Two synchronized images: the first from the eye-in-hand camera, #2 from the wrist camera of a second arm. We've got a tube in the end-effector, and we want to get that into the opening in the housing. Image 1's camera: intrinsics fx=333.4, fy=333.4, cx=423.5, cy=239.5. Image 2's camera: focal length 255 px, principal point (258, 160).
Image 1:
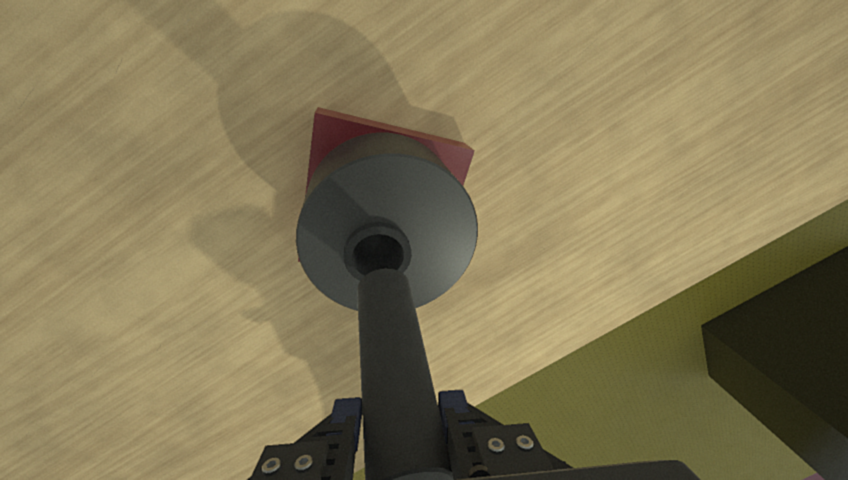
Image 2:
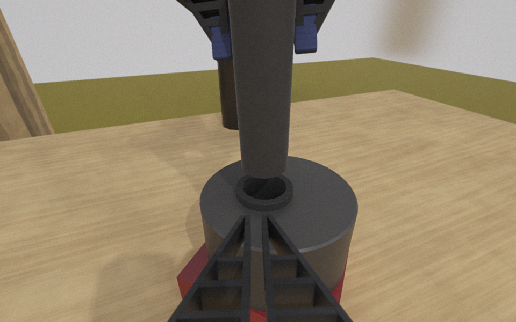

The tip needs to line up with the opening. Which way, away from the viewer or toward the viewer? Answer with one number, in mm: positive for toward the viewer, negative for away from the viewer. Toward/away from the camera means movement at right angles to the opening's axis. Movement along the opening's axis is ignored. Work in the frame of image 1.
7
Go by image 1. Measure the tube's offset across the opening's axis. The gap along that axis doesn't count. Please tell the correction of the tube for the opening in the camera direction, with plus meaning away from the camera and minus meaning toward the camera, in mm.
-7 mm
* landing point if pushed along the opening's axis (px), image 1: (380, 267)
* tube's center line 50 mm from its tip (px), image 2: (263, 80)
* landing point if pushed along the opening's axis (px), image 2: (264, 192)
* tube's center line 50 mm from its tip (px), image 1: (395, 376)
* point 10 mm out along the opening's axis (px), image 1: (379, 266)
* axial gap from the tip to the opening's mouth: 21 mm
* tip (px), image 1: (384, 289)
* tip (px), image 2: (264, 163)
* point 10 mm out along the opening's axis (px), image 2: (264, 173)
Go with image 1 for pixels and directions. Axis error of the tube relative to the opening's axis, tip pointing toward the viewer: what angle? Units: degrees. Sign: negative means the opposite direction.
6.5
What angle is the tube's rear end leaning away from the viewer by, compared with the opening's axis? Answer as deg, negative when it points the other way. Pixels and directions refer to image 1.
6.5
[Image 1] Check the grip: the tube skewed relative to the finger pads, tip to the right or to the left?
left
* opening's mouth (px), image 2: (264, 186)
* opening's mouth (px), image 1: (378, 257)
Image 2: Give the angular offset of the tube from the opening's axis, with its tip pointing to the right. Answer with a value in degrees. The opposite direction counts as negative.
0.9
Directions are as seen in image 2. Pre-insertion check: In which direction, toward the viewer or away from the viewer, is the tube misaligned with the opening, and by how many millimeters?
Toward the viewer, 7 mm
